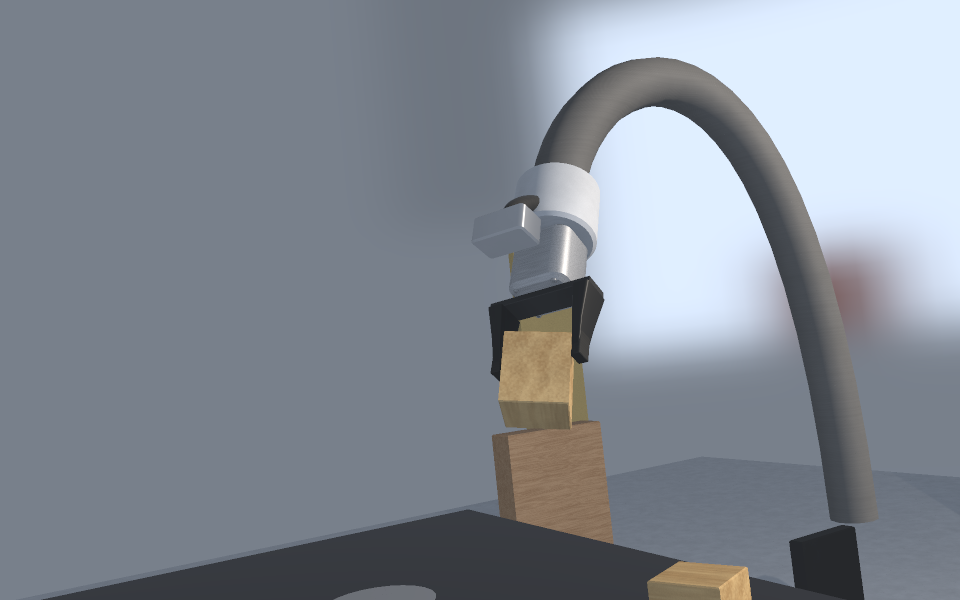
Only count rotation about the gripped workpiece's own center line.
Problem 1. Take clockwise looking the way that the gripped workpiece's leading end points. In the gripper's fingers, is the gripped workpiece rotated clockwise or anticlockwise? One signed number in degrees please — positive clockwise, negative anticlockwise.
-27
